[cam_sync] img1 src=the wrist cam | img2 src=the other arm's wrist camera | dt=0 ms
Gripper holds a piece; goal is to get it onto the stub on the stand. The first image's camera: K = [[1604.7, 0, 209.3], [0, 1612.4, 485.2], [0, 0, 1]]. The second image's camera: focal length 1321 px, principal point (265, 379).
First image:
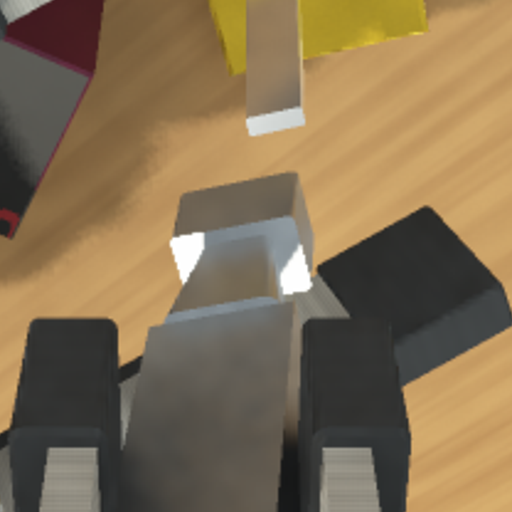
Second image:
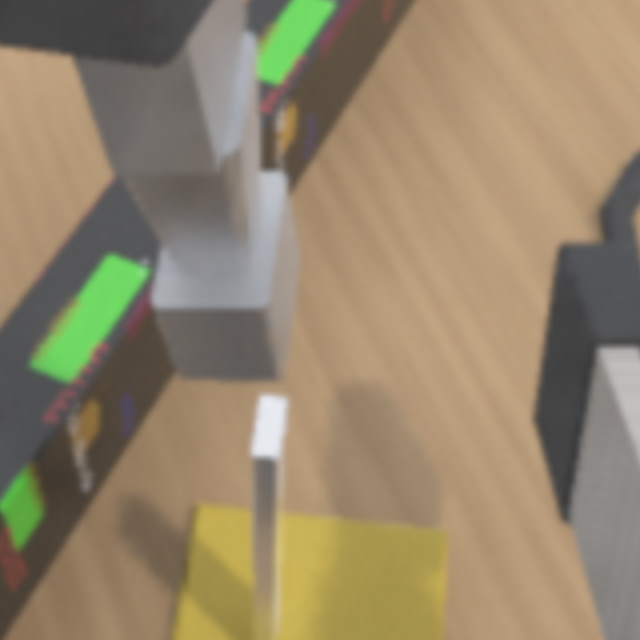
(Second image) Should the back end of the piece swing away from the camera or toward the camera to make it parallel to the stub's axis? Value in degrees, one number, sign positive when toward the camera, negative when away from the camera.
-0.9
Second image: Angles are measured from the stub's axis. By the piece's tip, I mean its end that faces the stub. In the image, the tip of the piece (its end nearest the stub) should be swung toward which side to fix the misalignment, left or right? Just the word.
left
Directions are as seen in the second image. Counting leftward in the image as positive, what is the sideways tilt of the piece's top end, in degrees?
8.2°
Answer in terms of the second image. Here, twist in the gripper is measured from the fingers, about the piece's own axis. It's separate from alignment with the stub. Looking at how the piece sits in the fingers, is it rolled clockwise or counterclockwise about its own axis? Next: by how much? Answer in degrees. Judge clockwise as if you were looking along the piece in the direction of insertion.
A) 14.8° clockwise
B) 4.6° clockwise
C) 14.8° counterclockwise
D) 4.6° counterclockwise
C
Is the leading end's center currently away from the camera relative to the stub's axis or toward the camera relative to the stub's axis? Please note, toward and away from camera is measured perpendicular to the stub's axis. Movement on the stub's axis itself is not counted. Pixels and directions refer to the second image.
Toward
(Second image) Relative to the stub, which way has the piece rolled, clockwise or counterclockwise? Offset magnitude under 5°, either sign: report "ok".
ok
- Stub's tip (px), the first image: (275, 121)
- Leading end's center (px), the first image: (247, 216)
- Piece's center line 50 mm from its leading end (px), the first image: (209, 494)
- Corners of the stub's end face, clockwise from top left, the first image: (245, 118), (301, 106), (306, 124), (250, 136)
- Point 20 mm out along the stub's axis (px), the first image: (277, 219)
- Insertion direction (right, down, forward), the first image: [0.02, -0.71, 0.70]
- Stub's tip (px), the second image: (269, 426)
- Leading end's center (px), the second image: (240, 316)
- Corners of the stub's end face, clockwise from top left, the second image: (260, 395), (286, 398), (278, 457), (251, 454)
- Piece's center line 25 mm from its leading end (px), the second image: (184, 103)
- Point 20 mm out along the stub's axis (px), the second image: (270, 301)
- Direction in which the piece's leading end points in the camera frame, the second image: [0.14, 0.55, 0.83]
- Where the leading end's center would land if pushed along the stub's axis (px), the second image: (243, 448)
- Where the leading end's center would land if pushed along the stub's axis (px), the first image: (248, 111)
